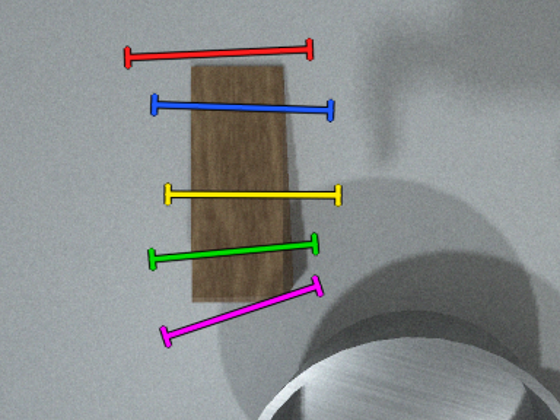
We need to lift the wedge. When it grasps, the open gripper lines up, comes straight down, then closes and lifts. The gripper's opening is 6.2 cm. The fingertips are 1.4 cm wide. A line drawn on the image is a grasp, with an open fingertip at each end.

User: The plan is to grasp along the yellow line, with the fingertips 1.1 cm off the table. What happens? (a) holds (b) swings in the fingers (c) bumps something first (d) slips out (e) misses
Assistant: a
